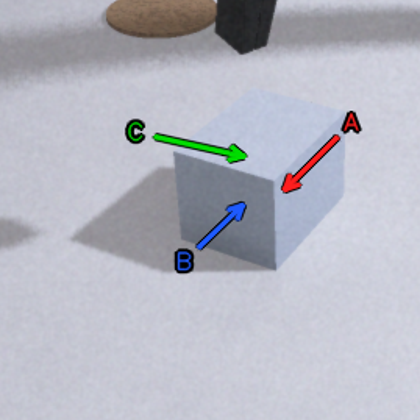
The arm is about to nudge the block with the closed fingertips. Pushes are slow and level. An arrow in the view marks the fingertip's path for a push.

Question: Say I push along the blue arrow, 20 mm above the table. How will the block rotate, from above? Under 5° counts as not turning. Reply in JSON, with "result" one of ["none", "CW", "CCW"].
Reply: {"result": "none"}
